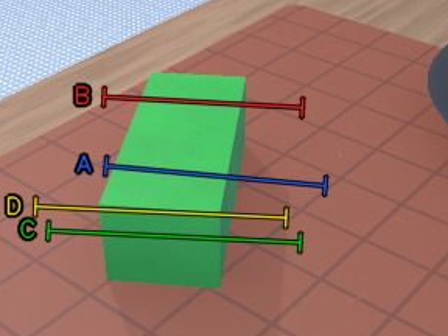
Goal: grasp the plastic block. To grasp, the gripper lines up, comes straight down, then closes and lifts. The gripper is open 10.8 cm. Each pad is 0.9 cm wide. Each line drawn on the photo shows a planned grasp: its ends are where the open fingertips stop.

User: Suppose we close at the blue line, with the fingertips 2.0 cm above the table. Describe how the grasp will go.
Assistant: It's held firmly, and lifts cleanly.
